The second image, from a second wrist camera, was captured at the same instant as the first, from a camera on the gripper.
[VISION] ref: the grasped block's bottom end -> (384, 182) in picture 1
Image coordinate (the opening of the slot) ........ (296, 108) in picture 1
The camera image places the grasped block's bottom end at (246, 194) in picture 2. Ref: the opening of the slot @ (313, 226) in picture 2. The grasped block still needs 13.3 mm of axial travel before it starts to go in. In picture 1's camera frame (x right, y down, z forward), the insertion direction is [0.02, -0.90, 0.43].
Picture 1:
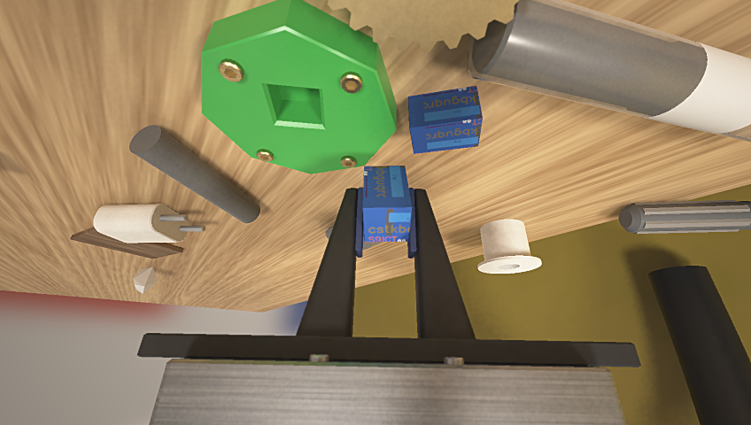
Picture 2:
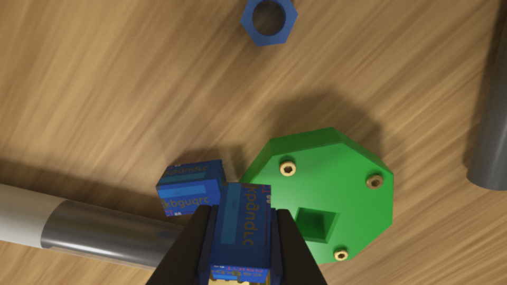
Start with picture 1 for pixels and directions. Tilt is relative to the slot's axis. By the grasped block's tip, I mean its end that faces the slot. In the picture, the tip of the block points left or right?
right
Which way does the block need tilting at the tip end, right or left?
Left
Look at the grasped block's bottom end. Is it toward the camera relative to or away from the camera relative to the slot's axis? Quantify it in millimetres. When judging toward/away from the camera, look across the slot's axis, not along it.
20.3 mm away
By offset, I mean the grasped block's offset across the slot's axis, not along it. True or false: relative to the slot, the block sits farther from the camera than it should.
True
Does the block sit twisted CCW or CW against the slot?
It sits twisted 6° CCW.
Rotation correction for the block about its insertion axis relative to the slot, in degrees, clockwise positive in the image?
+6
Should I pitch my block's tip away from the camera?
No.
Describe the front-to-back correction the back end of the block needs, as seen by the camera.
Leaning away from the camera
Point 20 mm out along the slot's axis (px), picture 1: (287, 157)
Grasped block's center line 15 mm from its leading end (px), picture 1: (385, 206)
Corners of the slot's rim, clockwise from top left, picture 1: (266, 86), (318, 91), (321, 127), (276, 123)
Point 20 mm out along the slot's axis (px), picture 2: (325, 266)
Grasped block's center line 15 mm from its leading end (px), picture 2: (242, 238)
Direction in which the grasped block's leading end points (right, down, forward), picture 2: [0.06, -0.76, 0.65]
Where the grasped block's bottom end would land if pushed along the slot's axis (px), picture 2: (247, 173)
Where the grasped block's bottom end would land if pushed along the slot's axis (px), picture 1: (384, 154)
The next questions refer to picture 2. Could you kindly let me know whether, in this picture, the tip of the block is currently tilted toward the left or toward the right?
The tip is tilted toward the right.
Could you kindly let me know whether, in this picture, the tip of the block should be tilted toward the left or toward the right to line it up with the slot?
The tip should be tilted toward the left.
